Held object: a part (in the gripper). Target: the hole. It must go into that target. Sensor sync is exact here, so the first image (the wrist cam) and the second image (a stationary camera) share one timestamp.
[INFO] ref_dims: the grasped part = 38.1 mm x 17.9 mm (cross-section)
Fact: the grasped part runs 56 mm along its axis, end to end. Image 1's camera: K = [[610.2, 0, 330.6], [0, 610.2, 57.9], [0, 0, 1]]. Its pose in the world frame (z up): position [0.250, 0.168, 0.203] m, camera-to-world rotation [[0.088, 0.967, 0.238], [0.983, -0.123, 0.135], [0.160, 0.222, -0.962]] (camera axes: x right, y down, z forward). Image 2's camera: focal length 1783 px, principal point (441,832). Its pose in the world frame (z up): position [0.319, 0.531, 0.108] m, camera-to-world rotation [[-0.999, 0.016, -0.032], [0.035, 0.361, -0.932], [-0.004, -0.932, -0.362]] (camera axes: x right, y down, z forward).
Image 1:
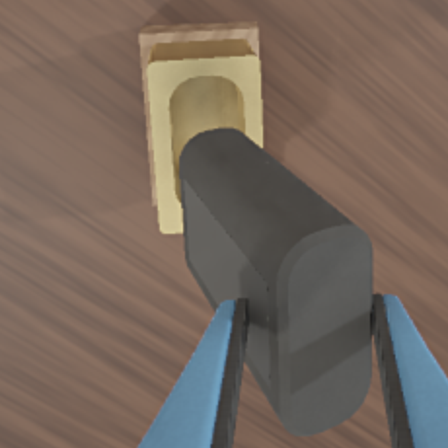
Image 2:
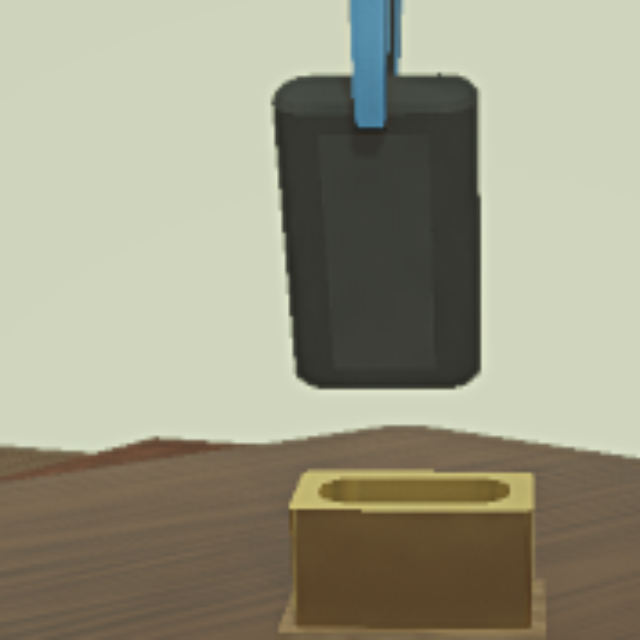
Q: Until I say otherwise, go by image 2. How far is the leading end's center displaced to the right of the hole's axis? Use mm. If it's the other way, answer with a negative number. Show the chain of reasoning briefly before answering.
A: Leading end at (388,371), hole at (414,490)
Gap along the axis ≈ 24.7 mm
Pushed straight in, it lands at (391,490)
Its miss has a component of 23.5 px left
Scale that way ≈ 4.73 px/mm
Offset = 23.5 / 4.73 = 5.0 mm
Final answer: -5.0

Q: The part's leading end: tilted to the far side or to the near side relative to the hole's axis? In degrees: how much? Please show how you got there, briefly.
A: If it were straight, the part would be seen about 78° from end-on
It's seen about 63° from end-on
Its rear end leans 78 - 63 = 15° to the near side, so its leading end points to the far side
Final answer: far side, 15°
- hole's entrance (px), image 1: (209,146)
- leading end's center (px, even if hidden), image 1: (216,201)
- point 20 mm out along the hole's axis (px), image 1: (213,174)
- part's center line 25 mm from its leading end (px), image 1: (257,249)
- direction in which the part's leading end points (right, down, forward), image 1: [-0.49, -0.20, 0.85]
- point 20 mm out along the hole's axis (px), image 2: (413,394)
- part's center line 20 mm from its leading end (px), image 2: (384,278)
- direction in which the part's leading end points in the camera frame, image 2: [0.02, 0.75, 0.66]
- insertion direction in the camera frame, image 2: [0.01, 0.90, 0.44]
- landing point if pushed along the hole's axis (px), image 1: (210,162)

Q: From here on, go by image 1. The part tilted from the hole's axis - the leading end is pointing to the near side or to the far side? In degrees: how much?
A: near side, 2°

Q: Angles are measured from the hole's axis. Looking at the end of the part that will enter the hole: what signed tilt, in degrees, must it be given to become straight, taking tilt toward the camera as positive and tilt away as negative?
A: -2°
